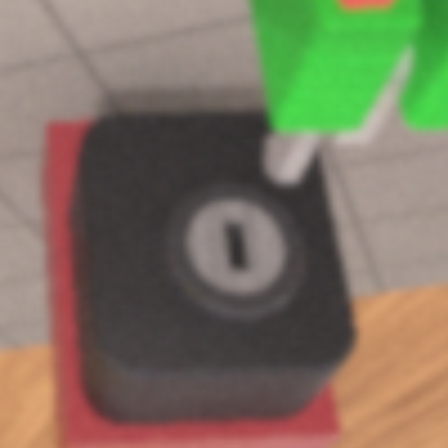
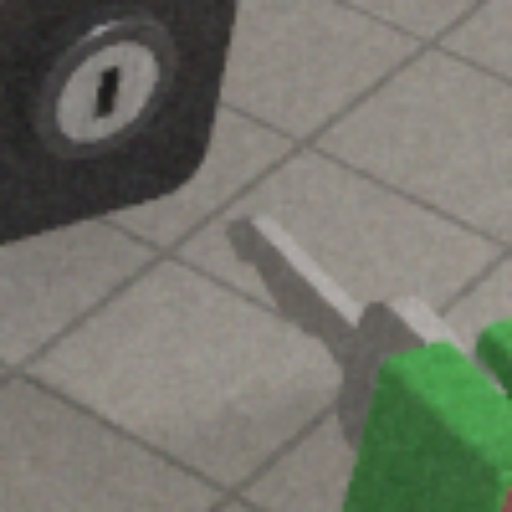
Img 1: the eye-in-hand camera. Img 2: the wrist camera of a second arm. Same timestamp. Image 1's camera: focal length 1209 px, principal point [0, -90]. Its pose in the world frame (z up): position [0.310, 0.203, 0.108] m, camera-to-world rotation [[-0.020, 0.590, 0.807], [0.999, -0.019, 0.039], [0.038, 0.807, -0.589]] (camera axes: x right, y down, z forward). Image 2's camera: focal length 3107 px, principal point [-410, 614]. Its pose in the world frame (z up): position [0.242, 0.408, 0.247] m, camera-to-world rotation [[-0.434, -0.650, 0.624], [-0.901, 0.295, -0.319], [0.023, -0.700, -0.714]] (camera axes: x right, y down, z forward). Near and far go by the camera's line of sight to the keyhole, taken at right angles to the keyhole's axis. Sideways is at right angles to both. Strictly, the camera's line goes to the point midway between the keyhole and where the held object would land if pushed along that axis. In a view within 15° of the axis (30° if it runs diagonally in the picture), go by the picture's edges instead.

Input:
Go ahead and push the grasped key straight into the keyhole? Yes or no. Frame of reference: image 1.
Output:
Yes. It's lined up and straight, so slide it straight in.
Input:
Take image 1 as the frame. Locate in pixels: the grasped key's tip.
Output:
[276, 166]
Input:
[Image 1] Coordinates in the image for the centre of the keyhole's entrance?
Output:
[236, 245]
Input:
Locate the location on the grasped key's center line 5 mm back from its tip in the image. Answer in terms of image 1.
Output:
[286, 146]
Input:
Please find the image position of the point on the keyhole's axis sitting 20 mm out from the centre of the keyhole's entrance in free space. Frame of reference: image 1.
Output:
[267, 181]
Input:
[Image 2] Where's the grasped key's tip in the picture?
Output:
[236, 224]
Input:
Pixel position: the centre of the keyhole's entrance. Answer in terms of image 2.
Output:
[106, 92]
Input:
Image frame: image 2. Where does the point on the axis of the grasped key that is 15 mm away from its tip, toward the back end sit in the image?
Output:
[322, 312]
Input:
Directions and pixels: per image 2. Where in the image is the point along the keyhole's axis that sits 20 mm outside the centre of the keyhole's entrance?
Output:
[212, 200]
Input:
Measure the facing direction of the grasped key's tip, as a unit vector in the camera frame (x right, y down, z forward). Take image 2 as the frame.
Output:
[-0.43, -0.65, 0.62]
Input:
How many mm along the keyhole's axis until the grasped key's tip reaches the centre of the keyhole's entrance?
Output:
24.4 mm
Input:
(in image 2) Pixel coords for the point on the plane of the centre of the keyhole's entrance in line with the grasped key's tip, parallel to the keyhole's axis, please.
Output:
[105, 92]
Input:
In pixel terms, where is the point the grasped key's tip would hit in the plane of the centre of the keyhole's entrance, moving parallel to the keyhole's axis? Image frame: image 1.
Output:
[237, 246]
